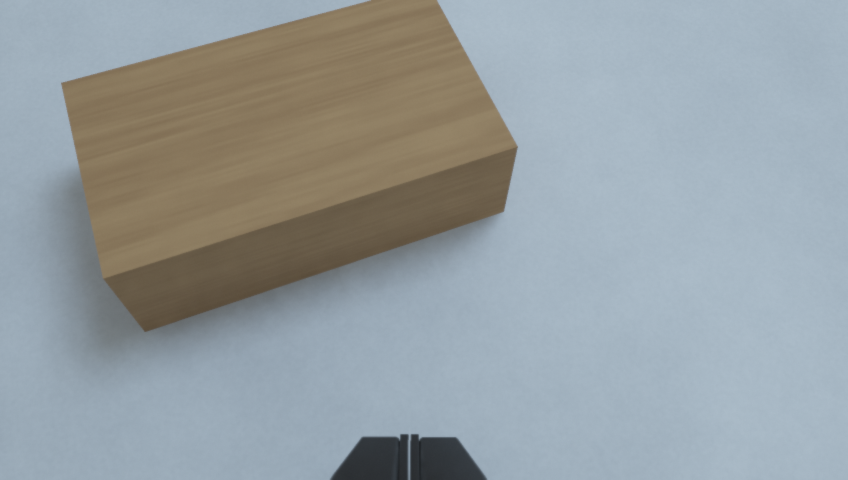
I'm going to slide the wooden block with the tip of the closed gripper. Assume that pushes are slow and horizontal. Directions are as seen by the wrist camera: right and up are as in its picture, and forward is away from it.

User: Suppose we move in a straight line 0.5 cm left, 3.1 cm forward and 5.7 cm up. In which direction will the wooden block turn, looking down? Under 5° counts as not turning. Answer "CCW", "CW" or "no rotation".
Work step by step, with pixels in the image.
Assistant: The push goes from (409, 463) to (383, 87).
In the image, it goes mostly up.
The center of mass is at (293, 150). Projected to the push's height, it's at (295, 158).
The push's line passes right of the center of mass.
Pushing up, right of the center of mass, turns it counterclockwise.
Answer: CCW
